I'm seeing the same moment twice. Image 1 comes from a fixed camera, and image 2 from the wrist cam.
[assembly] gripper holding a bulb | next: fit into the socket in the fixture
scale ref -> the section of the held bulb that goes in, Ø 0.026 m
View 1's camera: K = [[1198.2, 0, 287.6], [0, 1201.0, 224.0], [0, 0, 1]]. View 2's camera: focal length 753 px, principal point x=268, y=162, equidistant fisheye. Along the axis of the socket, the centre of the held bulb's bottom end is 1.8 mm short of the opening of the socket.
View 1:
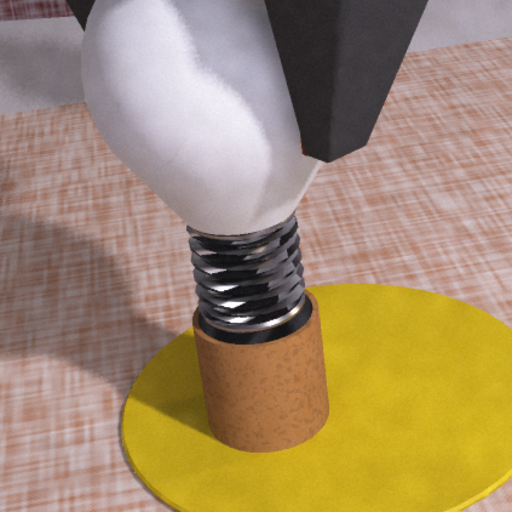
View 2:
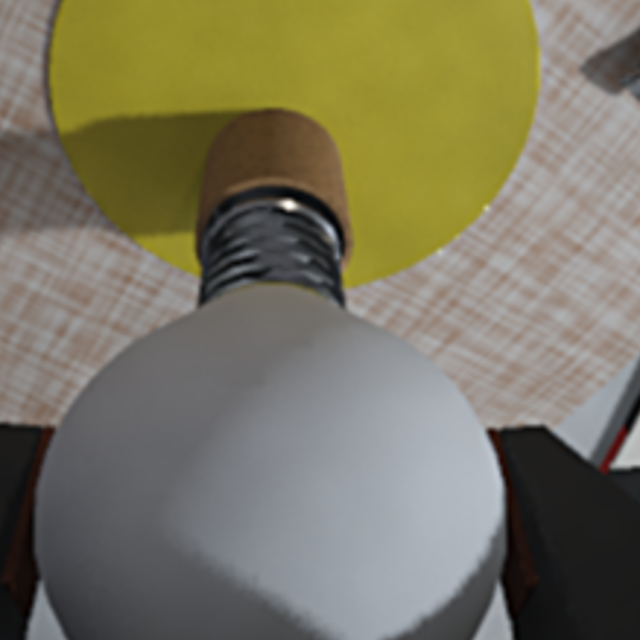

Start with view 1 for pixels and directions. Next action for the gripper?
It's lined up and straight, so guide it straight in.
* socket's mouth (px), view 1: x=255, y=312
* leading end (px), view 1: x=253, y=305
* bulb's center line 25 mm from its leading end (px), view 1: x=240, y=211
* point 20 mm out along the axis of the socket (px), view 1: x=245, y=238
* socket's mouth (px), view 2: x=273, y=246
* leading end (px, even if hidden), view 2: x=271, y=252
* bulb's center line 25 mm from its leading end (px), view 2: x=271, y=343
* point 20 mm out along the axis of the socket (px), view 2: x=273, y=315
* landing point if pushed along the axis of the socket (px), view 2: x=271, y=246
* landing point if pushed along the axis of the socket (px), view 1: x=253, y=312

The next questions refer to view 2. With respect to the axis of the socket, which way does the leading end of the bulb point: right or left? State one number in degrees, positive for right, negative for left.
0
